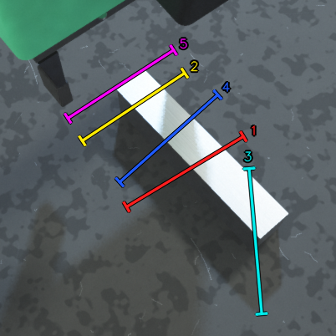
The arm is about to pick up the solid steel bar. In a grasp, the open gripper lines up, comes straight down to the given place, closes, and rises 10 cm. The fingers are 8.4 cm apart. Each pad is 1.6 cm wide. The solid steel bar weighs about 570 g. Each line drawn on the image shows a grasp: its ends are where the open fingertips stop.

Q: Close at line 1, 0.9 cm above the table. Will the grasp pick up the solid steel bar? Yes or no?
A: Yes
